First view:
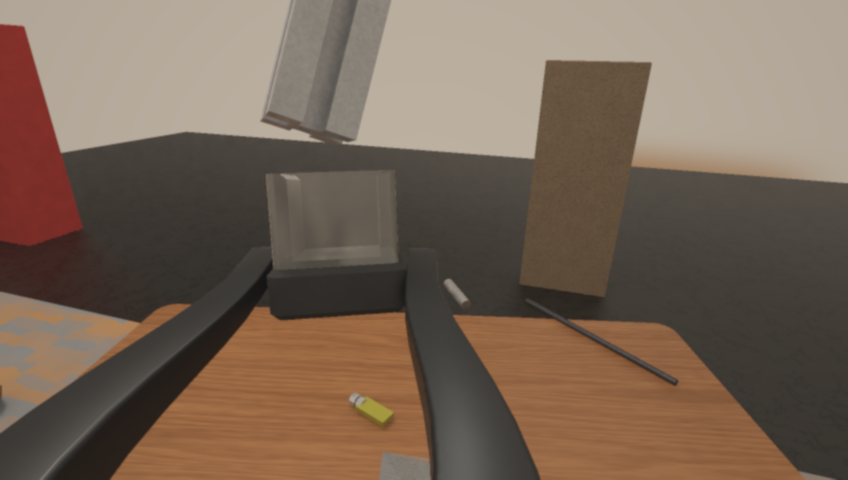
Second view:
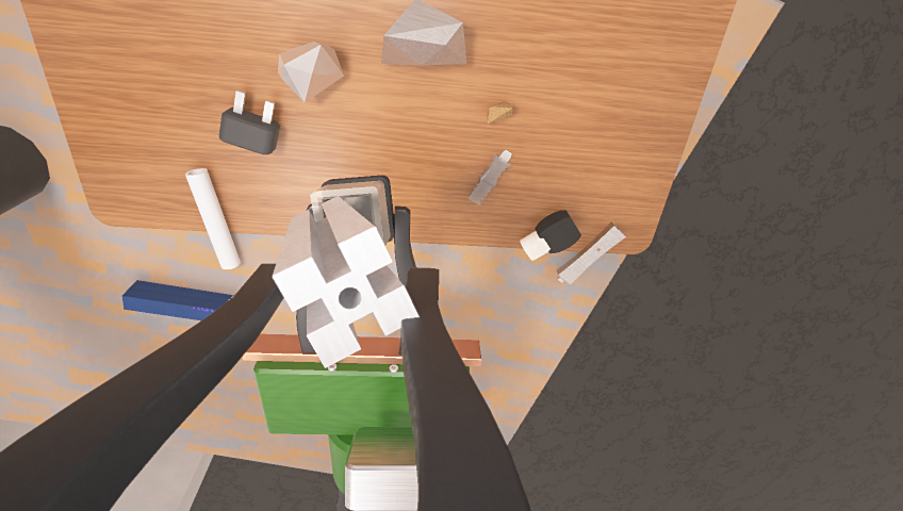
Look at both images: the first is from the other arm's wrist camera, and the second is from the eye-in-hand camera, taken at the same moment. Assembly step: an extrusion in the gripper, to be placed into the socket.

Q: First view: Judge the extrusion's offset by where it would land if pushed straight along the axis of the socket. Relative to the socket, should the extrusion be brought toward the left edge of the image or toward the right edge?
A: It should be brought toward the right edge.
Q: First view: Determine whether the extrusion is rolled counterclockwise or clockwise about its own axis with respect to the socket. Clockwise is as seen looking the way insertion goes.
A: Counterclockwise
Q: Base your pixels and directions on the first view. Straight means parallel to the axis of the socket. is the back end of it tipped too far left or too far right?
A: right
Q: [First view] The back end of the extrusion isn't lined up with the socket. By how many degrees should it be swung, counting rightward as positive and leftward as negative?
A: -17°
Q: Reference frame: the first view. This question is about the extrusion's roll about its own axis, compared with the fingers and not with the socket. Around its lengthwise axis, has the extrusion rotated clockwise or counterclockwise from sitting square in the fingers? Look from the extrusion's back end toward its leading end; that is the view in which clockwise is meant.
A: Counterclockwise
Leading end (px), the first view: (306, 130)
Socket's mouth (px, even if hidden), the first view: (335, 173)
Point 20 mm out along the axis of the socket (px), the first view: (330, 90)
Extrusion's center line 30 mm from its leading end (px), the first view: (335, 10)
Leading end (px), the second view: (326, 229)
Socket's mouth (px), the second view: (348, 222)
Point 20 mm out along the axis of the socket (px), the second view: (337, 232)
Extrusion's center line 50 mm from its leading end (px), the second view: (333, 249)
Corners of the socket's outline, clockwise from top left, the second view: (320, 200), (368, 196), (374, 243), (327, 247)
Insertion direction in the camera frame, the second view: [-0.01, -0.27, 0.96]
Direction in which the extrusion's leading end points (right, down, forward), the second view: [-0.29, -0.17, 0.94]
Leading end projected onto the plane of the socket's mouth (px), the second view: (333, 223)
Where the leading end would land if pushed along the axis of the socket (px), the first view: (309, 174)
